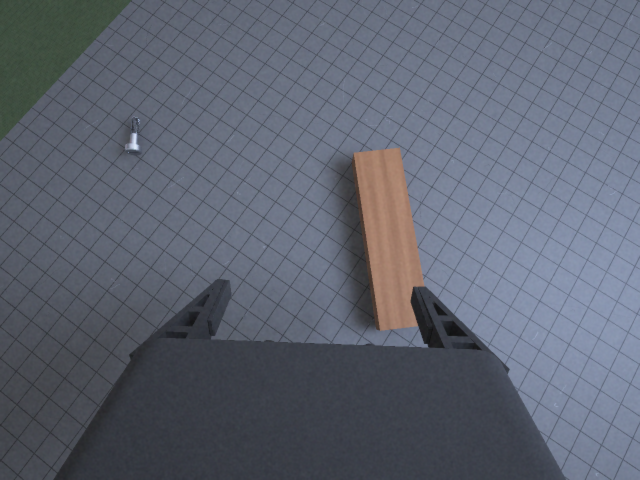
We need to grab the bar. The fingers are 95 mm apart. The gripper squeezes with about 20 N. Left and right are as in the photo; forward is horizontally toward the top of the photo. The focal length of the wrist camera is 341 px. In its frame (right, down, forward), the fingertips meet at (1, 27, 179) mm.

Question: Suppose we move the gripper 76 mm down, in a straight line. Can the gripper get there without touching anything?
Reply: No.

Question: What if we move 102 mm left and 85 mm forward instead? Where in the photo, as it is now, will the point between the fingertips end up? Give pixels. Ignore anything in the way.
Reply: (143, 140)

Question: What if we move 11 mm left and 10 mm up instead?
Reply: (299, 289)

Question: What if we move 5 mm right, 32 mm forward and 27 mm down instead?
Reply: (329, 241)

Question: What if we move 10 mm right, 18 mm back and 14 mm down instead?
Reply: (339, 324)

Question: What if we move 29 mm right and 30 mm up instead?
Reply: (386, 287)

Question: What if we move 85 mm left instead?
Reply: (159, 290)

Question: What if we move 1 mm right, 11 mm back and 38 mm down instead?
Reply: (322, 311)

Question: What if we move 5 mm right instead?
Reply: (331, 290)
